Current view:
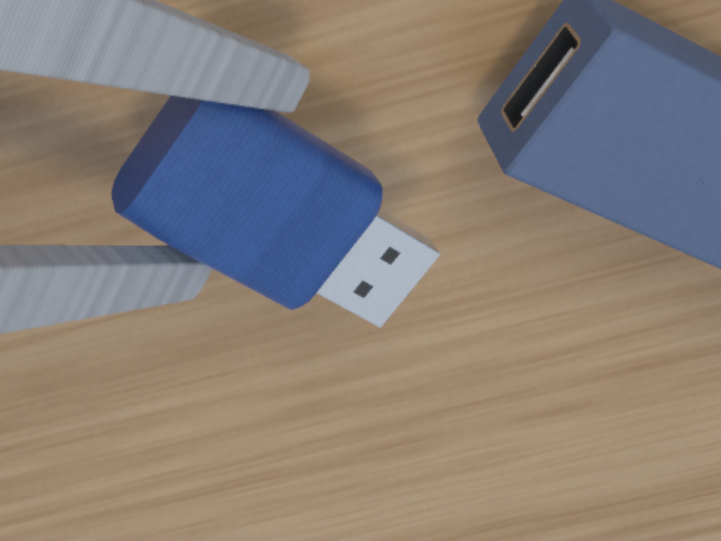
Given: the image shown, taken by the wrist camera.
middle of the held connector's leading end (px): (405, 283)
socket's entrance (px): (539, 77)
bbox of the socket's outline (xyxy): [503, 25, 579, 129]
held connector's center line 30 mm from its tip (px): (210, 171)
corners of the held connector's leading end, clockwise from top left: (429, 237), (442, 254), (381, 329), (369, 310)
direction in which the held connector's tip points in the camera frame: [0.81, 0.44, 0.40]
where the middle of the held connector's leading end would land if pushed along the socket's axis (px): (418, 288)
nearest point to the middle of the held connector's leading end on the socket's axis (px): (526, 71)

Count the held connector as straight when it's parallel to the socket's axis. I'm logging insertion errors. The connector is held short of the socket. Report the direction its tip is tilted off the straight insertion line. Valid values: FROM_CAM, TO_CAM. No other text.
FROM_CAM

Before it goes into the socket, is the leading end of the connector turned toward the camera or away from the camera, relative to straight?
away

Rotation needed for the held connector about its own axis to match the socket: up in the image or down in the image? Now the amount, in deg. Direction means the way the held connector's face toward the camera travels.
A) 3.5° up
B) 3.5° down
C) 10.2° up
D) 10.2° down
D

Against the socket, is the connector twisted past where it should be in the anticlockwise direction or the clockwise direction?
anticlockwise

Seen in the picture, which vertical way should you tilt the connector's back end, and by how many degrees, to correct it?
Down, 7.9°

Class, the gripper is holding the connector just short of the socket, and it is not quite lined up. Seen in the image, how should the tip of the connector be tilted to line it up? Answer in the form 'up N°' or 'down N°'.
up 7.9°

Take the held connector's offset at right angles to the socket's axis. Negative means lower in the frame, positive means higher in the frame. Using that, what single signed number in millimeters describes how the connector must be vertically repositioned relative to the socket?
+29 mm

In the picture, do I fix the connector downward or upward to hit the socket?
Fix it upward in the picture.

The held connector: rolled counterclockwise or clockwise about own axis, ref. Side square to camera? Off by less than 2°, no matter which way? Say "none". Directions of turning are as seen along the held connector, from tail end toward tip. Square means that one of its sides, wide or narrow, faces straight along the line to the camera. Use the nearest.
clockwise

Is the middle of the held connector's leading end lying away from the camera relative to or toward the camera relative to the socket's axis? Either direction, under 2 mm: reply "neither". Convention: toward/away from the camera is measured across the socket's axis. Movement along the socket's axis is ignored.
away

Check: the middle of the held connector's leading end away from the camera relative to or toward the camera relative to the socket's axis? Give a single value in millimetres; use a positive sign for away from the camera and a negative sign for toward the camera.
5
